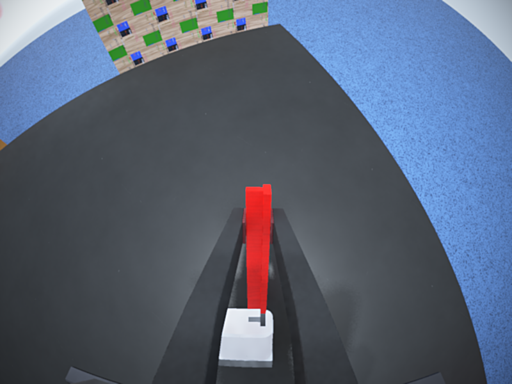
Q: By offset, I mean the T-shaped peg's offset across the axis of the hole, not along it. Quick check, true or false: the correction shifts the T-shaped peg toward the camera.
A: True
